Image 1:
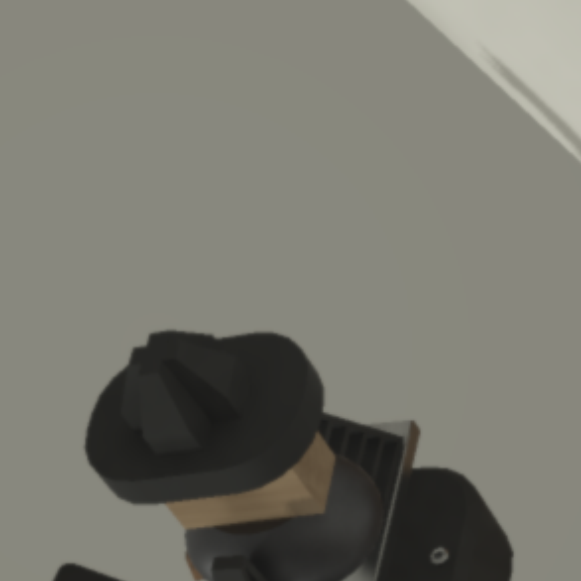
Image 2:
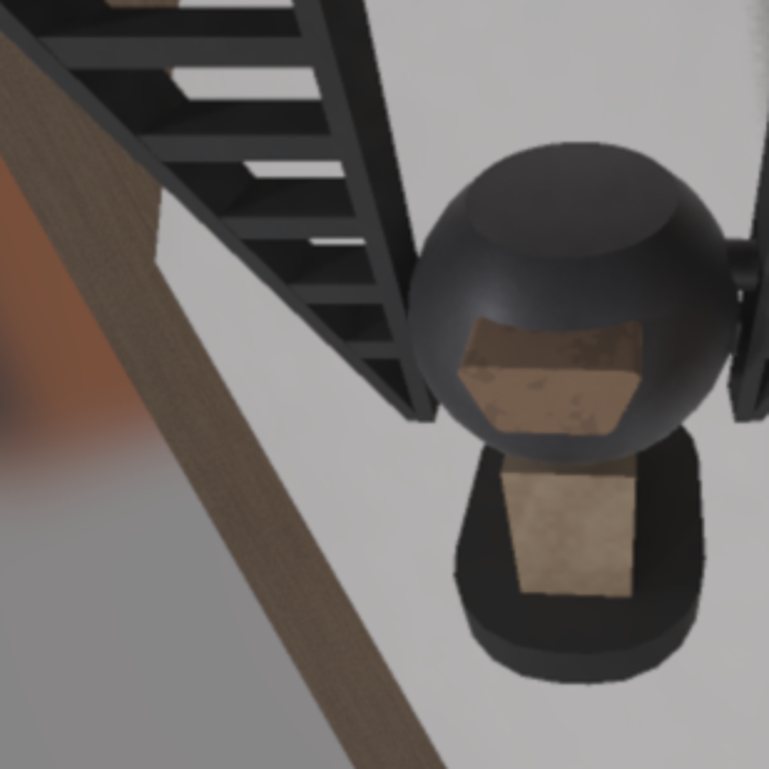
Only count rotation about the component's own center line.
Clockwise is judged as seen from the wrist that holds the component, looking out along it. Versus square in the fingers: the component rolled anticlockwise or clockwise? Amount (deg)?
3° clockwise
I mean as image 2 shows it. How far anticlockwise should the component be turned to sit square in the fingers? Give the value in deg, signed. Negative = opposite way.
3
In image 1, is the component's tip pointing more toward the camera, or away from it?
toward
